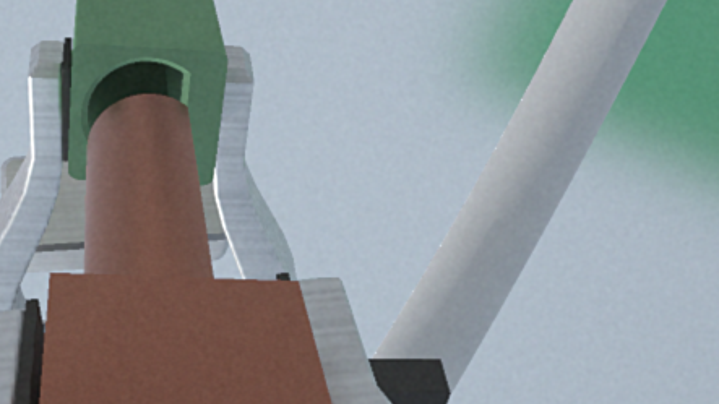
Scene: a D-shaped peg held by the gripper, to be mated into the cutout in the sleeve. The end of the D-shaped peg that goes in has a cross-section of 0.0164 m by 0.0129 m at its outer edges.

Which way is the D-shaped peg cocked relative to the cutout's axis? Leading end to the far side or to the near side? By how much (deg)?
0 degrees

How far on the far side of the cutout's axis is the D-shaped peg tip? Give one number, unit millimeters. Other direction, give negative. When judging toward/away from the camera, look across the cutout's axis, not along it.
0

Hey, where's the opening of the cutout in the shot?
(146,117)

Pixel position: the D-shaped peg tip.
(148,146)

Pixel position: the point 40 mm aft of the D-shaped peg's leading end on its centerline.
(162,332)

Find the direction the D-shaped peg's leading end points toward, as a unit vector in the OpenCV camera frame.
[-0.07, -0.51, 0.86]

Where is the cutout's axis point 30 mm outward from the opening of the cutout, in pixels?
(153,233)

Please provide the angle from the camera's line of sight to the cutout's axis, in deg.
27 degrees

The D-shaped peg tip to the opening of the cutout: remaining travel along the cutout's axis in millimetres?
9 mm

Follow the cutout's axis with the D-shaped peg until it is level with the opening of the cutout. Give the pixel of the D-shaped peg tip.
(146,117)

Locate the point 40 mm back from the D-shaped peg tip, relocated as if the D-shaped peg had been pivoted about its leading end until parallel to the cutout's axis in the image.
(161,333)
